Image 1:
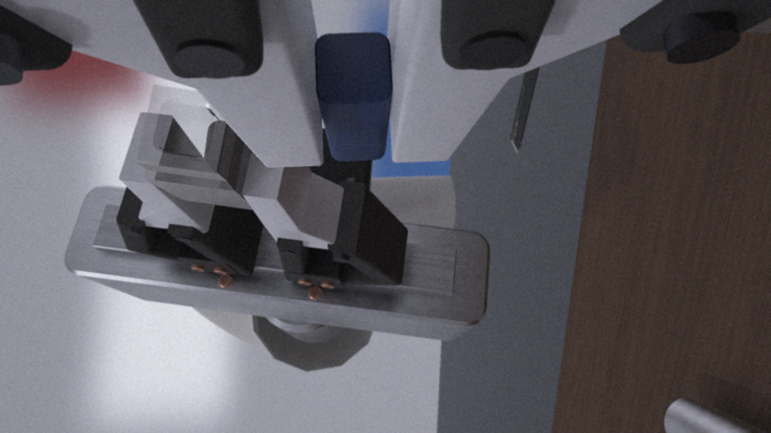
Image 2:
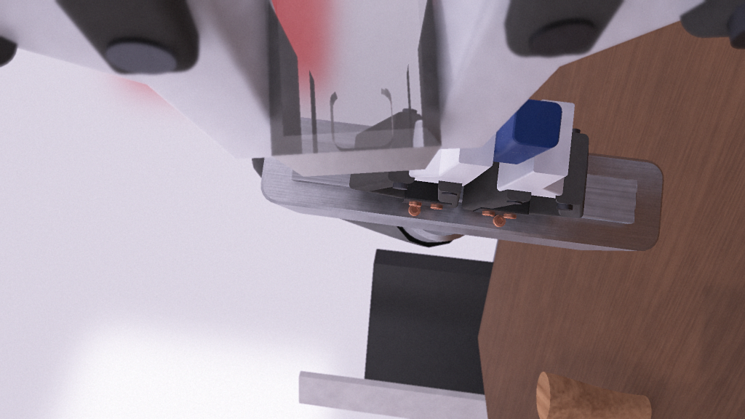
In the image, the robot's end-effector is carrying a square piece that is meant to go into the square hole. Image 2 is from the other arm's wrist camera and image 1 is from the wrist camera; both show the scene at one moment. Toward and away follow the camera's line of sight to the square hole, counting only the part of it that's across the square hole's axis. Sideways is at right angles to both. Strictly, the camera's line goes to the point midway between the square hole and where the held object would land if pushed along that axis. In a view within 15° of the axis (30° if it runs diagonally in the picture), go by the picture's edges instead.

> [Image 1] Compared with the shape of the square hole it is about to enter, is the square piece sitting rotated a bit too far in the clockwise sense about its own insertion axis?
No

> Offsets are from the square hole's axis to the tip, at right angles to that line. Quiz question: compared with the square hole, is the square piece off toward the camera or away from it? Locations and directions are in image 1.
Toward it

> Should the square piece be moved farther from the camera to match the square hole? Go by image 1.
Yes

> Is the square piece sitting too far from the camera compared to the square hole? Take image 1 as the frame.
No

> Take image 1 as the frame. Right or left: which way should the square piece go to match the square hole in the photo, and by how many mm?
Left, 26 mm

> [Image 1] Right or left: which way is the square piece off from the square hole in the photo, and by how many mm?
Right, 26 mm

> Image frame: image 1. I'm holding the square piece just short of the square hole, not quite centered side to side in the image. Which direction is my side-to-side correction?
Leftward.
